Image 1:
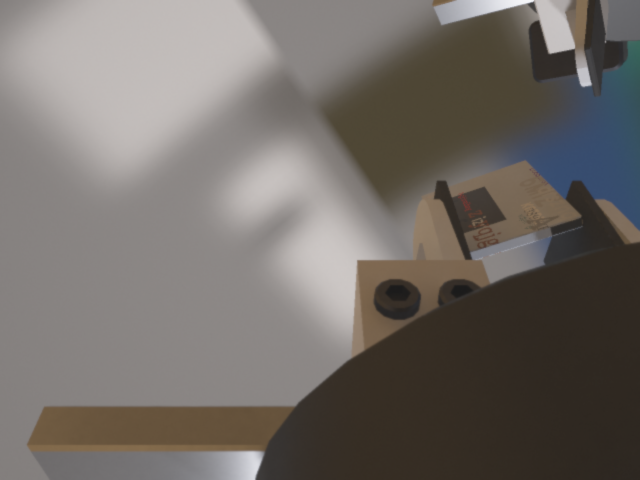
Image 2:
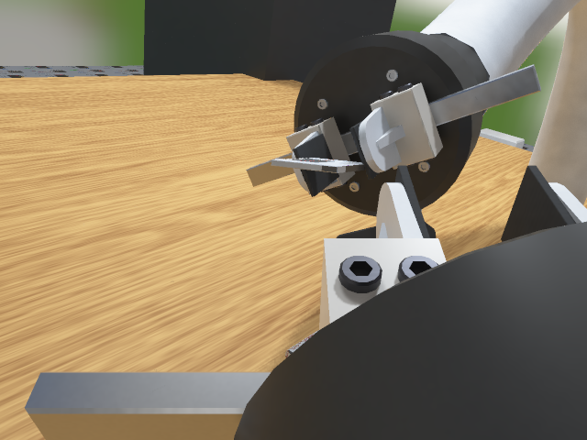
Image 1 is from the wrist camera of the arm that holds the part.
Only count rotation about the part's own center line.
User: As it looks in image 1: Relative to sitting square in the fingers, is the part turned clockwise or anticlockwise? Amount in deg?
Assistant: Anticlockwise, 22 degrees
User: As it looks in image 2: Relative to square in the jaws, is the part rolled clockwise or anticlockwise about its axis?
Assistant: Clockwise
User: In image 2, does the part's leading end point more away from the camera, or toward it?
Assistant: Toward
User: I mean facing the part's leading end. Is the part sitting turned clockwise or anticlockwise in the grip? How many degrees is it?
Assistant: Clockwise, 22 degrees
